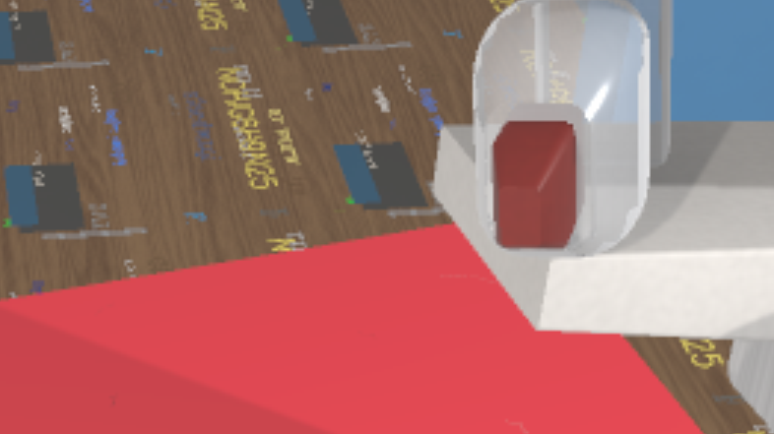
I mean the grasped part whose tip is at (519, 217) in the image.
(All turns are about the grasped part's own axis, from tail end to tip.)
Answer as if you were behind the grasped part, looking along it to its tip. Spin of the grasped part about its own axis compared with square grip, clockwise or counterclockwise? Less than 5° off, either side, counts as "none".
clockwise
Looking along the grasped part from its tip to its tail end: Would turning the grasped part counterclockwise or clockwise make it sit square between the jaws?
clockwise
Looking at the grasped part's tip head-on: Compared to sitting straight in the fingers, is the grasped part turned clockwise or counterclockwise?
counterclockwise
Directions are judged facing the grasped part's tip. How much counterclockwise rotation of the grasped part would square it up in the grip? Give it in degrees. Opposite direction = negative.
-10
